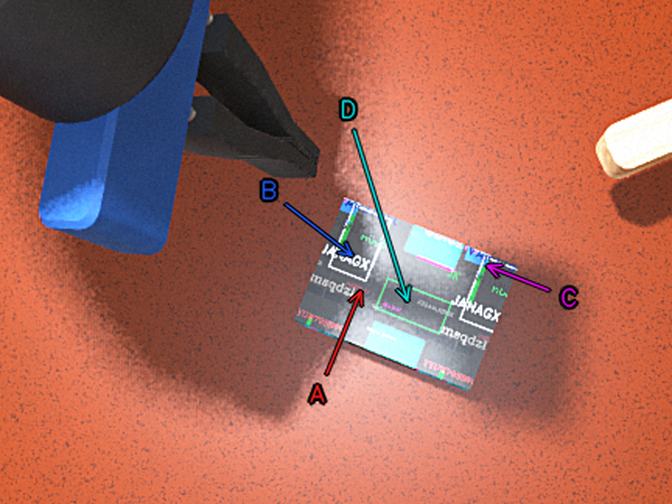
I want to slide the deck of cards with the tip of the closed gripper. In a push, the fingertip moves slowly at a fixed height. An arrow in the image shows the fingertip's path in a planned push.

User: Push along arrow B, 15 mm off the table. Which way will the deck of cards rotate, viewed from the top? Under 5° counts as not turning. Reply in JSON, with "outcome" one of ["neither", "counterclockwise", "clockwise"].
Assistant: {"outcome": "neither"}

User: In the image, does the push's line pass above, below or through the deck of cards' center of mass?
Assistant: Through it

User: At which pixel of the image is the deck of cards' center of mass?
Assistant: (406, 295)

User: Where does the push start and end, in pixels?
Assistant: From (285, 204) to (351, 255)
